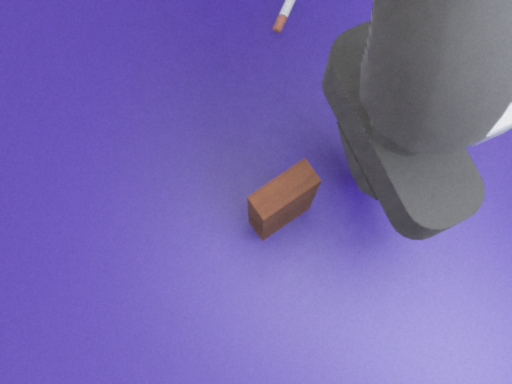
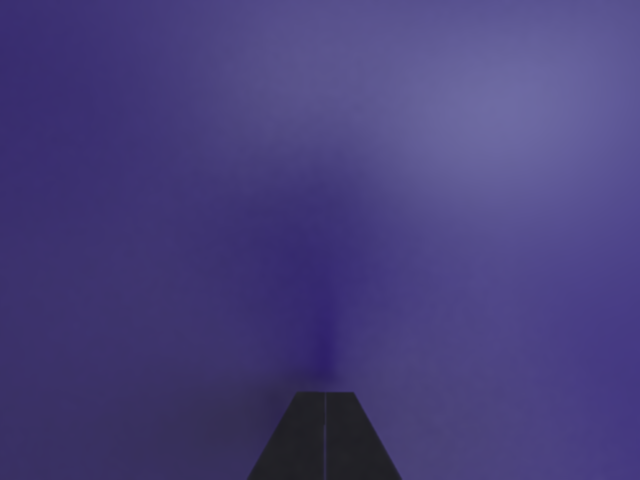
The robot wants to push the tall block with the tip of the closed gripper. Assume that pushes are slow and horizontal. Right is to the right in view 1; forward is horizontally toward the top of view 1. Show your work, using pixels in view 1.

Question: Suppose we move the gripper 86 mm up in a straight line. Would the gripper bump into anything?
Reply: Path of the gripper's tip: (364, 178) to (384, 151)
Height above the table: 14 mm to 100 mm
Nothing is in the way.
Answer: No
